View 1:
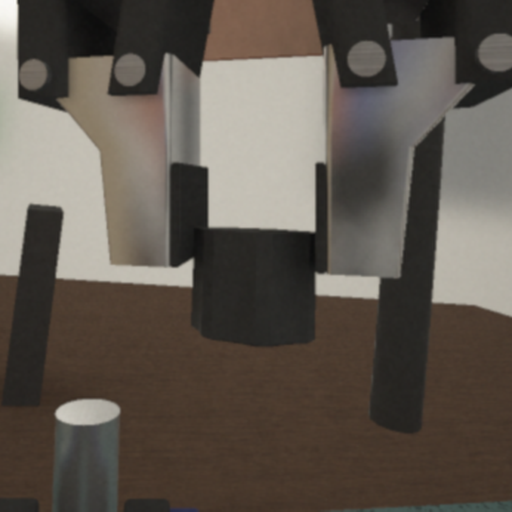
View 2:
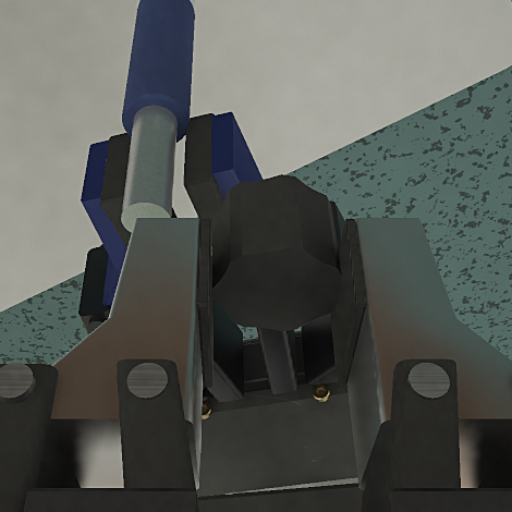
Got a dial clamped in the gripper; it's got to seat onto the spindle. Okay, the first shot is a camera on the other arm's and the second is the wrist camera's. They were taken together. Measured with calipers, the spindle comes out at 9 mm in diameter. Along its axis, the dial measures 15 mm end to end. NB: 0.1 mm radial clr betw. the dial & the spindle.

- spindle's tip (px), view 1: (88, 411)
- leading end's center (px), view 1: (253, 331)
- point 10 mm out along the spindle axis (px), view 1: (90, 339)
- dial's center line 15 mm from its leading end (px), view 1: (255, 232)
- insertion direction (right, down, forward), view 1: [-0.02, 1.00, -0.08]
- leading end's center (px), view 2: (272, 218)
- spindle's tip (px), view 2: (146, 220)
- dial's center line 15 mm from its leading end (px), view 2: (277, 290)
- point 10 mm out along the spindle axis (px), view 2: (142, 262)
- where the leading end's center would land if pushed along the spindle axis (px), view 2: (270, 175)
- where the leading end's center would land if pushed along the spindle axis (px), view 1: (252, 400)
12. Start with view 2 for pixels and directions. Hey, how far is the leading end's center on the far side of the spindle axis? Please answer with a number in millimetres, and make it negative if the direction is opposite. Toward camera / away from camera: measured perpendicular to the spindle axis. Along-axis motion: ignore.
-11.9
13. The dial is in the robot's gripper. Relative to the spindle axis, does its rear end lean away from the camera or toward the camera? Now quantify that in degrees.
toward, 1°
